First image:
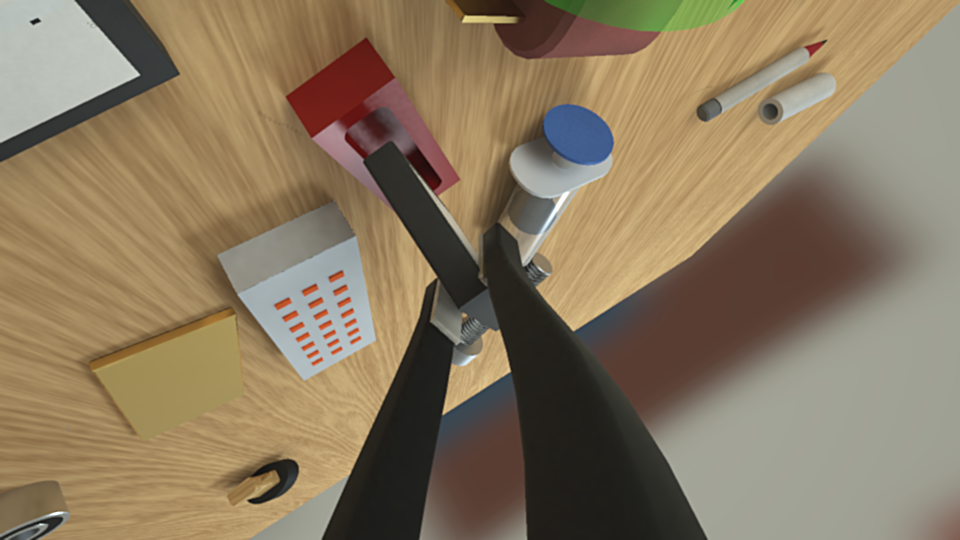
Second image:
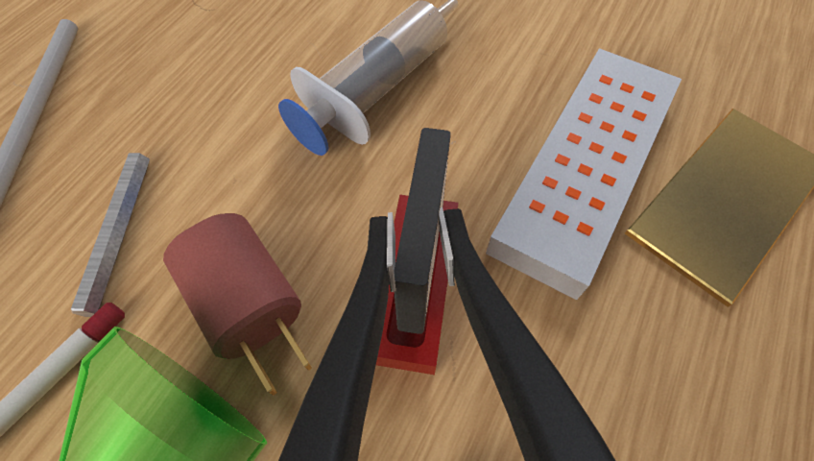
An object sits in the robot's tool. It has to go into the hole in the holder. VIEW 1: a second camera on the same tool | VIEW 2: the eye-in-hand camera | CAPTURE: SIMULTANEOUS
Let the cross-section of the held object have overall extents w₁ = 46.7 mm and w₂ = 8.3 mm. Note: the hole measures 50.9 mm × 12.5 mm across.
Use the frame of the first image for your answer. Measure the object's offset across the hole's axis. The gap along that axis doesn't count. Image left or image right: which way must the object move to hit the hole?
Image right
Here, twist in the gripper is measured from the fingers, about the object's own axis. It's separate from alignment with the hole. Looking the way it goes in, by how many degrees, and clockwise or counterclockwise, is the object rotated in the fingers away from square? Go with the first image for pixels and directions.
It's rotated 14° clockwise away from square.
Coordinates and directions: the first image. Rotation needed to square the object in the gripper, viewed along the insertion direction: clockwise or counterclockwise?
Counterclockwise
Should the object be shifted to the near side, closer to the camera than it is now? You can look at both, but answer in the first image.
Yes
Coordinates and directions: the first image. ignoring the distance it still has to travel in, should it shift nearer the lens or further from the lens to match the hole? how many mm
nearer the lens, 0.7 mm
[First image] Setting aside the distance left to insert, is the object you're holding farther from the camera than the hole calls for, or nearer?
Farther
